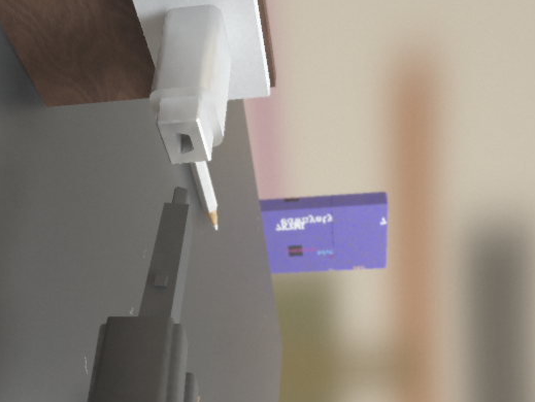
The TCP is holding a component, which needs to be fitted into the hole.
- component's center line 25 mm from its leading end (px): [163, 299]
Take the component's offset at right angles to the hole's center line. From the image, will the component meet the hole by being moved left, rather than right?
Yes
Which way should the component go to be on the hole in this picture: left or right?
left
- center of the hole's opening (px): [183, 143]
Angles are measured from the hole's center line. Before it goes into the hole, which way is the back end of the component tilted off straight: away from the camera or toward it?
The back end is tilted 2.0° away from the camera.
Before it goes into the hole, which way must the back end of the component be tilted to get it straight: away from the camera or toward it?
The back end must be tilted 2.0° toward the camera.
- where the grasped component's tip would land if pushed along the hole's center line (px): [186, 168]
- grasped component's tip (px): [183, 193]
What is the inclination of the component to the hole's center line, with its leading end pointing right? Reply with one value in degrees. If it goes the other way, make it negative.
1.9
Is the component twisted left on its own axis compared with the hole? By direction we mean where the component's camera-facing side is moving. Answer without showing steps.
no
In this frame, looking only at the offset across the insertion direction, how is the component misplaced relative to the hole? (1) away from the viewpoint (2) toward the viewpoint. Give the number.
1
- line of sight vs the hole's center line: 42.9°
